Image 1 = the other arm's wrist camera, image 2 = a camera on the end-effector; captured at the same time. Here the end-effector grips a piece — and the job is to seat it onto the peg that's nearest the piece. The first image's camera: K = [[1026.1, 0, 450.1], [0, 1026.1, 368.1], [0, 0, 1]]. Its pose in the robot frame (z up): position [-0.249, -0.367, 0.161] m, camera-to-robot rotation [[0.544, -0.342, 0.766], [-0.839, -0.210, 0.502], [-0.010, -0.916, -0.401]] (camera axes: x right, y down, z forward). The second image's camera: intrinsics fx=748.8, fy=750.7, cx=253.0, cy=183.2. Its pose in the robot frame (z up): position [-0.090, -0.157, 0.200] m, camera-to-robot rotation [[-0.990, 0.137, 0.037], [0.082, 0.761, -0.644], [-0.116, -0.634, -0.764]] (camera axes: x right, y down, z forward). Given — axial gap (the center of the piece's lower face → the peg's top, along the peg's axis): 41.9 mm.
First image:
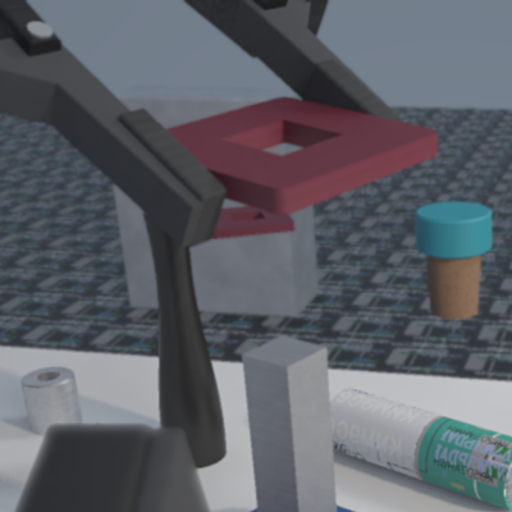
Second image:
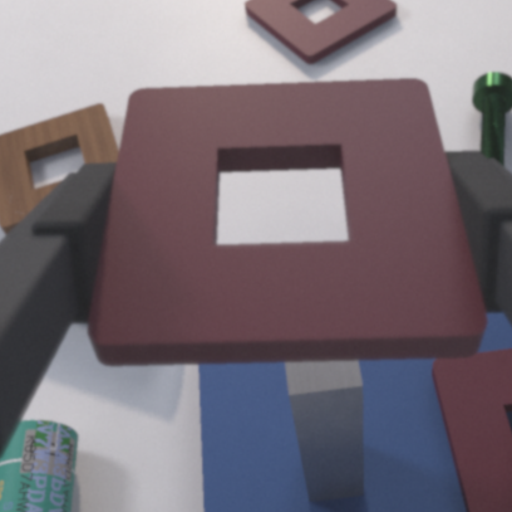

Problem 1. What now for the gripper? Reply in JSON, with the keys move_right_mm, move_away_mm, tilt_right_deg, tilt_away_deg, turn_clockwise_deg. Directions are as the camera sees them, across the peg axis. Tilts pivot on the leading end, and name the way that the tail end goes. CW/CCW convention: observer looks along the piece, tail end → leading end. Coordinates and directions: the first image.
{"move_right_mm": -3.1, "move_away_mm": -1.7, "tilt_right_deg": 0, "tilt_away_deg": 6, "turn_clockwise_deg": -4}
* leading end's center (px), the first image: [284, 161]
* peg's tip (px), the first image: [284, 350]
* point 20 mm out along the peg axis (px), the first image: [277, 265]
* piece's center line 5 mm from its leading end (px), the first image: [282, 137]
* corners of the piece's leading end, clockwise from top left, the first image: [121, 167], [285, 117], [441, 154], [282, 217]
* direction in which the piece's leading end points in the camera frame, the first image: [0.00, 0.87, 0.49]
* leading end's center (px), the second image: [281, 216]
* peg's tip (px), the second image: [320, 356]
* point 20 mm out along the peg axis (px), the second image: [314, 300]
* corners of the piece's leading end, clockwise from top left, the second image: [135, 113], [422, 102], [483, 358], [93, 368]
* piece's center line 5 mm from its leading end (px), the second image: [280, 192]
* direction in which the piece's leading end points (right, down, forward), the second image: [0.05, 0.69, 0.72]
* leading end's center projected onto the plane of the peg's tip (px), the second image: [301, 353]
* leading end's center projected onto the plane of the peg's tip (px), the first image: [298, 346]
